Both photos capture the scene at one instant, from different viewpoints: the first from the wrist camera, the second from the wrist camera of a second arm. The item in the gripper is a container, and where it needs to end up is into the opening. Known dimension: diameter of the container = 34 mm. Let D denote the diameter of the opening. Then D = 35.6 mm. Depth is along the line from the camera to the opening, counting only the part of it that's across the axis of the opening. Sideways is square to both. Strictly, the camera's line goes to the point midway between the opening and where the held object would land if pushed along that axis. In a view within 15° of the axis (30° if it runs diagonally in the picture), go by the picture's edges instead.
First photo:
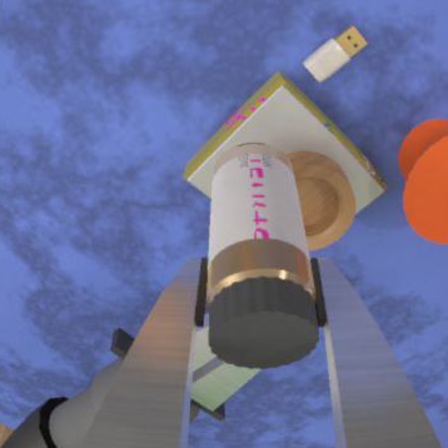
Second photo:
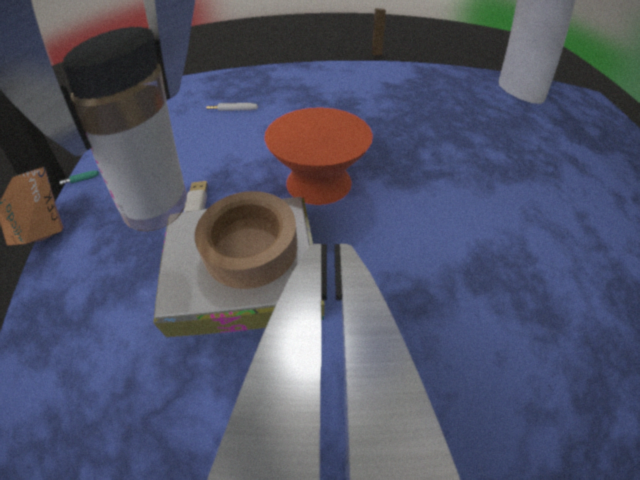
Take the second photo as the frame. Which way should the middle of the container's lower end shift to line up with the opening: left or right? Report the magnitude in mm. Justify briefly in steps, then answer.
Leading end at x=154, y=205, opening at x=244, y=226
Gap along the axis ≈ 19.4 mm
Pushed straight in, it lands at x=167, y=231
Its miss has a component of 73.6 px left
Scale that way ≈ 1.94 px/mm
Offset = 73.6 / 1.94 = 37.9 mm
Answer: right, 37.9 mm
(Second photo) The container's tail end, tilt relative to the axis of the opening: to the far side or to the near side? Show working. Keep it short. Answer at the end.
If it were straight, the container would be seen about 52° from end-on
It's seen about 45° from end-on
Its tail end leans 52 - 45 = 7° to the near side, so its leading end points to the far side
Answer: near side
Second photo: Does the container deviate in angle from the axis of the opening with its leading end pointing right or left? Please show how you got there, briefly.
Leading end at x=154, y=205
50 mm back along its center line: x=126, y=120
If it were straight, that would be at x=116, y=117
The difference has a component of 9.8 px right
At about 2.49 px/mm, that's 9.8 / 2.49 = 3.9 mm
Its tail end leans asin(3.9 / 50) = 4° that way, so its leading end points left
Answer: left
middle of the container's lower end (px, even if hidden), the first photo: x=252, y=173
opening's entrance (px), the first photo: x=306, y=211
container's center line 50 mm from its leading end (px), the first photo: x=258, y=260
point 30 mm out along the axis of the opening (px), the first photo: x=314, y=247
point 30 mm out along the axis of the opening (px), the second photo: x=232, y=180
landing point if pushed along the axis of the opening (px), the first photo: x=252, y=154
